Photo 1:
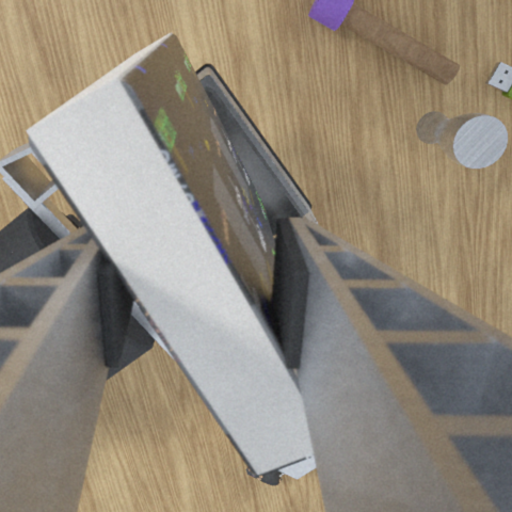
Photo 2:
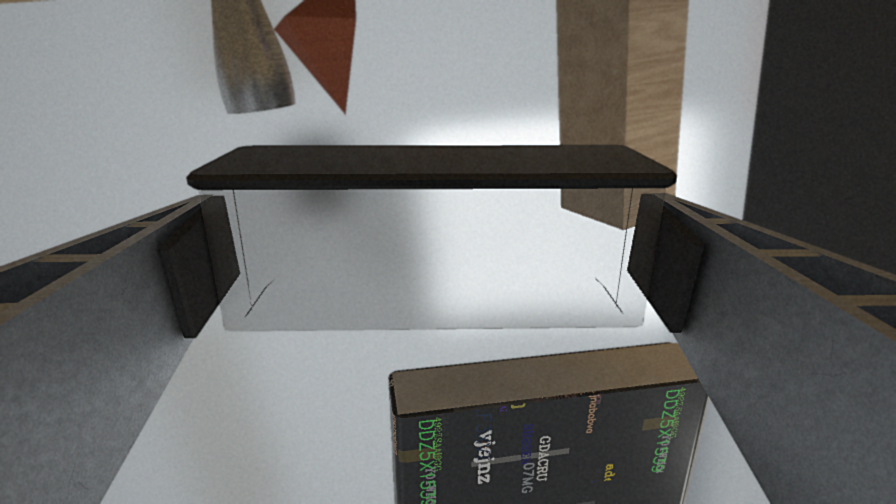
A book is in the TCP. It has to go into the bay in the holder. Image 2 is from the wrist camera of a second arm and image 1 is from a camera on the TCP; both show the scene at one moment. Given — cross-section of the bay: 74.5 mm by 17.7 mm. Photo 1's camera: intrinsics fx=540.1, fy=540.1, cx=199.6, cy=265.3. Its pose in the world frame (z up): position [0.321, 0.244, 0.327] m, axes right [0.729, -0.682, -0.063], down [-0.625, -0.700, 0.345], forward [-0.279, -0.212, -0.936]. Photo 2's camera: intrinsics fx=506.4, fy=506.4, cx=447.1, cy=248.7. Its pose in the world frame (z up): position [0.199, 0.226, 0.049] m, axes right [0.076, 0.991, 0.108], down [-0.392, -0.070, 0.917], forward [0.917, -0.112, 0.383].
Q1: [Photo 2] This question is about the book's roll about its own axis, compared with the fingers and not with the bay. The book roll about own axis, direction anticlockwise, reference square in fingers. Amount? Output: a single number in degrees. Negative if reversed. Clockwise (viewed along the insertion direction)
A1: 28.7

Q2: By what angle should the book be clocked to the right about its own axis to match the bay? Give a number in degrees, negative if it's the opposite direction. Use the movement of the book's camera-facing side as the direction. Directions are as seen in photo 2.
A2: -9.0

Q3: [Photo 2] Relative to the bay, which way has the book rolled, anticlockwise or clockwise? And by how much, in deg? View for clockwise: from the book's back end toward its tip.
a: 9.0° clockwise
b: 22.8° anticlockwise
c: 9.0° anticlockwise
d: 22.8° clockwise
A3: a

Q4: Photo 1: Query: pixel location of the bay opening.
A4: (244, 174)

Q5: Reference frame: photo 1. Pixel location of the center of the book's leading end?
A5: (203, 136)

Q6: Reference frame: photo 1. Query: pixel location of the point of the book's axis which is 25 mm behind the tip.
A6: (203, 153)

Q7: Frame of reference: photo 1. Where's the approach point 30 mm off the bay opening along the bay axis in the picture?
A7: (249, 197)

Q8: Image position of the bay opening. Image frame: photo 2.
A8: (435, 299)

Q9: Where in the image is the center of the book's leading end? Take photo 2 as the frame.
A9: (550, 374)

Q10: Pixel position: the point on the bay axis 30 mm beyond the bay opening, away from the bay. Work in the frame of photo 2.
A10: (436, 411)

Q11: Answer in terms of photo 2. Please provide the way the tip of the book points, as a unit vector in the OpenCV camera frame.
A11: [0.00, -0.93, -0.37]

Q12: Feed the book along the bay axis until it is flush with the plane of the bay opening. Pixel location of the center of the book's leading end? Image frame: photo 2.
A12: (557, 301)

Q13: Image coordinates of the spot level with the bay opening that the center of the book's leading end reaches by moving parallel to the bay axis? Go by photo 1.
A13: (203, 126)

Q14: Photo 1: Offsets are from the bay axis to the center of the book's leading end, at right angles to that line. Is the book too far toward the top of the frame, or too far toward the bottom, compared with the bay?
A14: Too far toward the top
